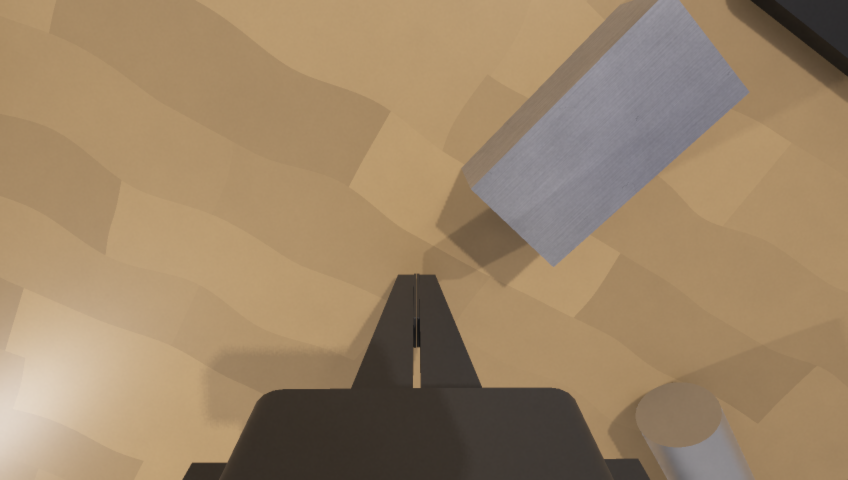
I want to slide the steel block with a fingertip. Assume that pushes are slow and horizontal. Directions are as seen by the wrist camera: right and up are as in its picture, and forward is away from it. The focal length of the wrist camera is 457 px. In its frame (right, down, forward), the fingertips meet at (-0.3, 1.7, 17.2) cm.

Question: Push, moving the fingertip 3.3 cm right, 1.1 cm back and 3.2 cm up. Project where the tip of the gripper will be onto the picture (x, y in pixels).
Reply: (508, 197)

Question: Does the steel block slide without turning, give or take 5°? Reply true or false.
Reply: true
